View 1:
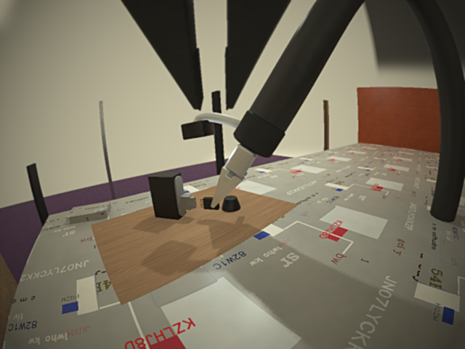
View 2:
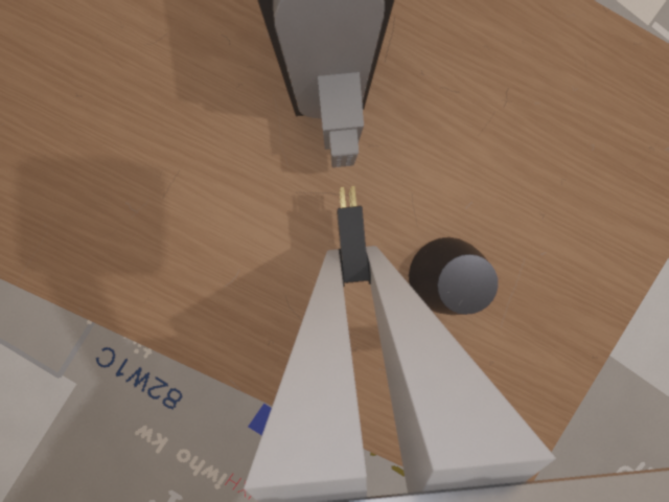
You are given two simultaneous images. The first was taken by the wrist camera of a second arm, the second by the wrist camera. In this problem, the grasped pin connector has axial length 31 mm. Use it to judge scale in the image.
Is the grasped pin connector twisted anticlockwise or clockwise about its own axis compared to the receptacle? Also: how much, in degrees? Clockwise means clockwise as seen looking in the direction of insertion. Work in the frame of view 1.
0 degrees
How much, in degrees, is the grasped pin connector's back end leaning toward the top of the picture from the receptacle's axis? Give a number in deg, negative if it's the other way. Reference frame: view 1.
0
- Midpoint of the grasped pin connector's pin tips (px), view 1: (200, 202)
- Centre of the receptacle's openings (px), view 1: (195, 202)
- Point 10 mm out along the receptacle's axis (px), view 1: (200, 202)
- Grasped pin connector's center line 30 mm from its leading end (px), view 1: (217, 203)
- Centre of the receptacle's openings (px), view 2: (344, 161)
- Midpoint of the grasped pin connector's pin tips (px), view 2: (346, 189)
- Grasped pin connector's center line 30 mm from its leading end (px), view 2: (354, 274)
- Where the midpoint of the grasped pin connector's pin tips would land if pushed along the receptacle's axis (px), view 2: (343, 161)
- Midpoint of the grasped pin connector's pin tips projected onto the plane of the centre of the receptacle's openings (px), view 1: (195, 202)
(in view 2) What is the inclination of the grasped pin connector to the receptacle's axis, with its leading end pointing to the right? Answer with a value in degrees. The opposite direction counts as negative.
0
